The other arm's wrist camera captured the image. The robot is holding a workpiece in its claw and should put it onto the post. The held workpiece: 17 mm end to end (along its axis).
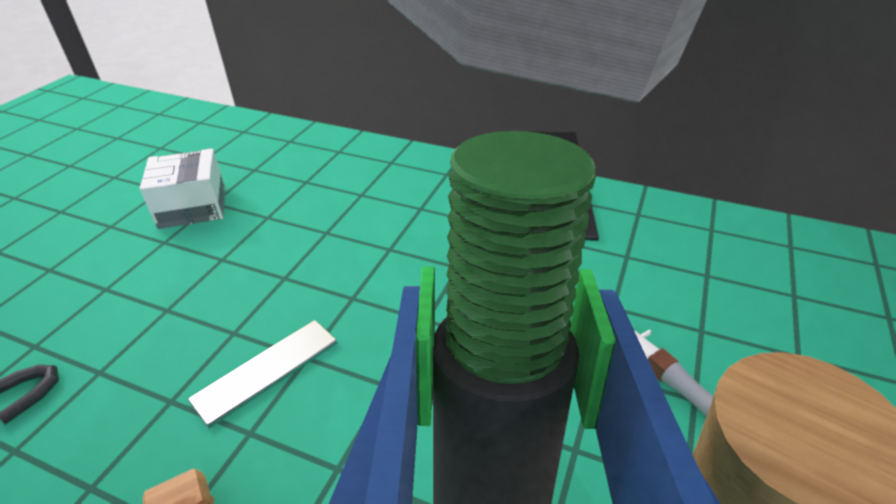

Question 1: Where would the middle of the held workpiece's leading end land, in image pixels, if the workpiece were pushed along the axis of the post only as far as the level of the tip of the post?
[525, 148]
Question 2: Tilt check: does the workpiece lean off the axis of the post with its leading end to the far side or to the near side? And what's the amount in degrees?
3° to the far side
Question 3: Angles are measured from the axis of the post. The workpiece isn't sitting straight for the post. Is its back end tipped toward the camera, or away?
Toward
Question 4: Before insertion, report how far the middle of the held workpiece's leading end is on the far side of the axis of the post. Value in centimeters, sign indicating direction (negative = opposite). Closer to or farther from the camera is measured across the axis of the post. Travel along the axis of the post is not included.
0.30
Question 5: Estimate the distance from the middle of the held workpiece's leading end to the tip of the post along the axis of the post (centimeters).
1.49
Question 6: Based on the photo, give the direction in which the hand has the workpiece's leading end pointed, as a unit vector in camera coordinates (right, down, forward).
[-0.21, 0.78, 0.60]
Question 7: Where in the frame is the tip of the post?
[522, 157]
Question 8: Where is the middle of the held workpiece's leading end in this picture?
[535, 35]
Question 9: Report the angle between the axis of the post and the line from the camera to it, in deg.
66
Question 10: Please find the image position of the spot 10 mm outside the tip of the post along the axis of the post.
[529, 82]
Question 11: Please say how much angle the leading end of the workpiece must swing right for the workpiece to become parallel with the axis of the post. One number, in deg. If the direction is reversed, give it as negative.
11
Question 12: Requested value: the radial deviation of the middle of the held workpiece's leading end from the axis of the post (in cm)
0.30
